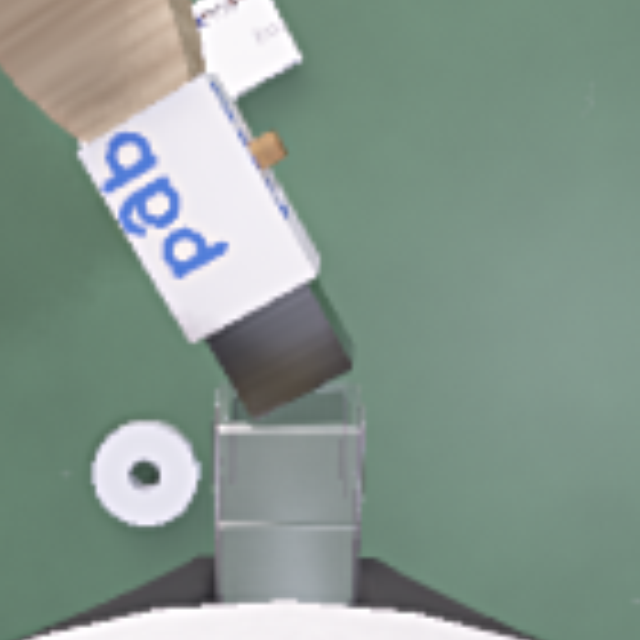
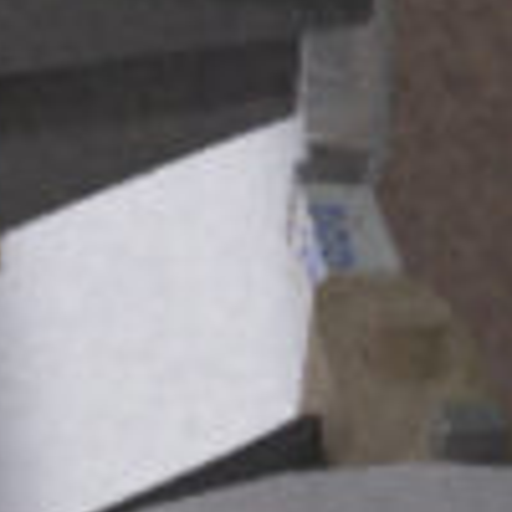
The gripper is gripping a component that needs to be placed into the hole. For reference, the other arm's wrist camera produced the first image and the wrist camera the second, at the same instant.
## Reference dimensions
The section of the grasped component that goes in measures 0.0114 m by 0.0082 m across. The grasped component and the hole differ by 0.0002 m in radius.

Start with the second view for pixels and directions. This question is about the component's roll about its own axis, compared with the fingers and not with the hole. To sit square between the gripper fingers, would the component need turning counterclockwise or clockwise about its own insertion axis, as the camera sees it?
Counterclockwise
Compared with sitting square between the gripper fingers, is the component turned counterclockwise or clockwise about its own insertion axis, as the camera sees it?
Clockwise
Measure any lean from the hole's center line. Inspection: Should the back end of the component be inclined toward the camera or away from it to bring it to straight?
The back end should be inclined 30° away from the camera.
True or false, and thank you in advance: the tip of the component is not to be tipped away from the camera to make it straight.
True
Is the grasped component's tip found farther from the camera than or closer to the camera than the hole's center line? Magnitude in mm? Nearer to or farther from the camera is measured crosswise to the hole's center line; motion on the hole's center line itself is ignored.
1.5 mm farther
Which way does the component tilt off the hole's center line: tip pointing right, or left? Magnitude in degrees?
11° left
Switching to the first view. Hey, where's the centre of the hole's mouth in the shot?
x=289, y=403
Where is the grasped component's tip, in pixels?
x=306, y=384
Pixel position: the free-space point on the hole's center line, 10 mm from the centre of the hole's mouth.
x=290, y=313
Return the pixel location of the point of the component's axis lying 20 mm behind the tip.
x=206, y=211
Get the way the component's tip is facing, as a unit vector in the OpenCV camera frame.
[0.49, 0.84, 0.21]
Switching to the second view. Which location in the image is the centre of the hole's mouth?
x=338, y=170
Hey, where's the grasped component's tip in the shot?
x=316, y=195
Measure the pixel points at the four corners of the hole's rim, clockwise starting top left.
x=313, y=144, x=374, y=151, x=362, y=195, x=304, y=189
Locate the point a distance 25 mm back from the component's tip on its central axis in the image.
x=348, y=291
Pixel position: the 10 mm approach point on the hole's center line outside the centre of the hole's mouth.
x=335, y=231
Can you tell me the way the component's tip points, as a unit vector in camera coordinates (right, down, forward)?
[-0.22, -0.52, 0.82]
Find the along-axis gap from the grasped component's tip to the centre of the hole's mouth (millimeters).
3.4
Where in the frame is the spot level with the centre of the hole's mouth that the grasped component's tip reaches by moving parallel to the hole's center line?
x=317, y=175
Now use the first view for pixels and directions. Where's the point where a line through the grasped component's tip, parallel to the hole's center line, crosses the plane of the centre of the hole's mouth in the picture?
x=305, y=414
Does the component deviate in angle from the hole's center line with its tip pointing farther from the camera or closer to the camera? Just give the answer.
Closer
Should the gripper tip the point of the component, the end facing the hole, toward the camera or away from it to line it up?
Away from it
